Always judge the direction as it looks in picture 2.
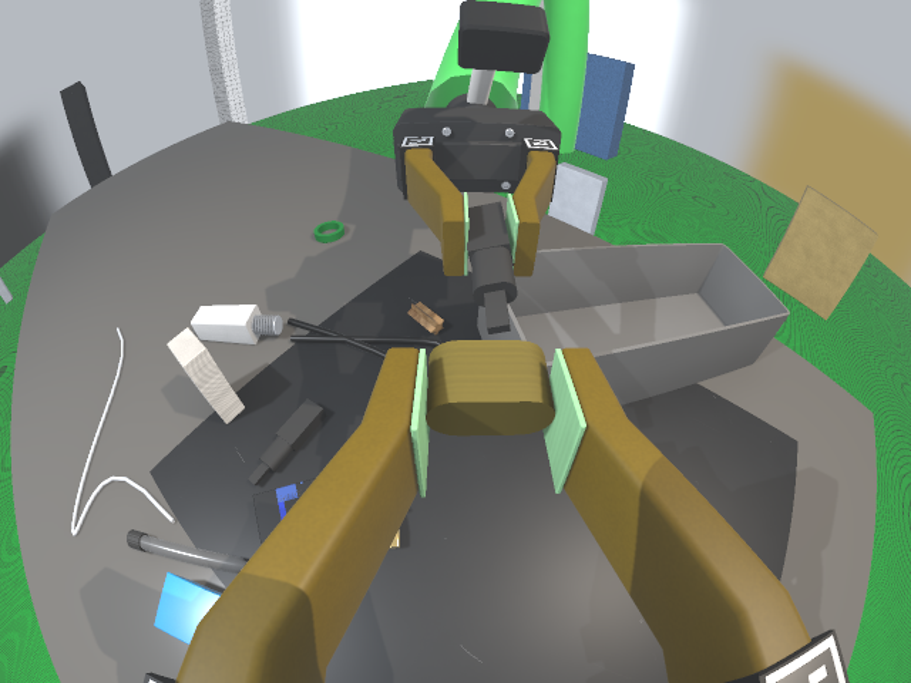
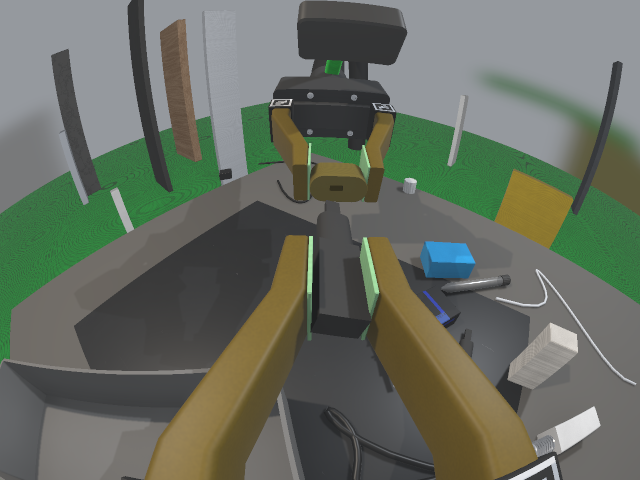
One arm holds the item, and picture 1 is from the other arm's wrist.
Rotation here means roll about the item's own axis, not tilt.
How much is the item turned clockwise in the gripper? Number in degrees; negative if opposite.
14

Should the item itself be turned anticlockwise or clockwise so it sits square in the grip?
anticlockwise

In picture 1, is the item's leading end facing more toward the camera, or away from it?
toward
